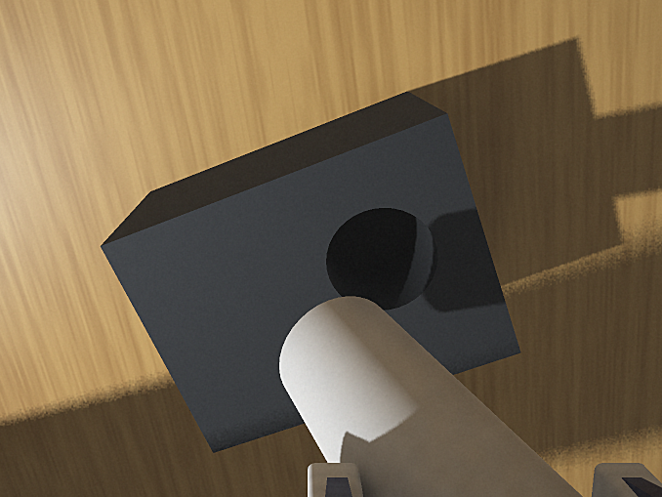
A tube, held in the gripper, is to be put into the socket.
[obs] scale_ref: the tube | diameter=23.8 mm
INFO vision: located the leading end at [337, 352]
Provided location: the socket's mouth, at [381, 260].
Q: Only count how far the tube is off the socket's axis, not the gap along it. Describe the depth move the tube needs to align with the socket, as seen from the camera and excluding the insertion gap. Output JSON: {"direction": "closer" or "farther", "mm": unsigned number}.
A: {"direction": "closer", "mm": 5}
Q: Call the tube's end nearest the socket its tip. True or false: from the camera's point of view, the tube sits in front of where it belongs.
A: False
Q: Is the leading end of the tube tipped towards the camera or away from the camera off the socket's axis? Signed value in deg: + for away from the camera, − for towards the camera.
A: -6
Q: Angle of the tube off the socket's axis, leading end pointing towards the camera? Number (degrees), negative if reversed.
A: 6
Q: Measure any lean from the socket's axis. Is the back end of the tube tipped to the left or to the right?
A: right
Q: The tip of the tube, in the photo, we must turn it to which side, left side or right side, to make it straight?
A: right
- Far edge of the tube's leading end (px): [348, 399]
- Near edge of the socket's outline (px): [370, 209]
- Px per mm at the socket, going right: 4.4
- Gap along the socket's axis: 25 mm
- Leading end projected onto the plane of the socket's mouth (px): [330, 292]
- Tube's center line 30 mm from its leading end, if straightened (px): [353, 476]
